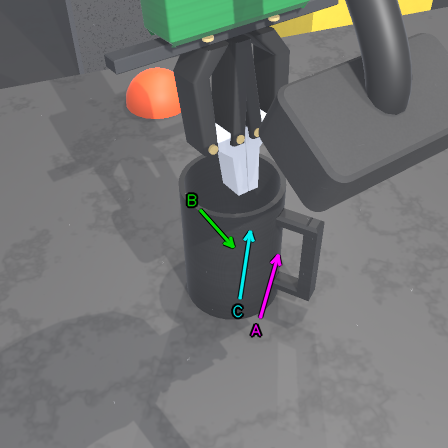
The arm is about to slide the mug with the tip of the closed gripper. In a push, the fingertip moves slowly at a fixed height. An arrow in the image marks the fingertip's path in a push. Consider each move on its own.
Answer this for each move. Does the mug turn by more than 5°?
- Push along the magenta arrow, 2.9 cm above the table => Yes
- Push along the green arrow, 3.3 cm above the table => No
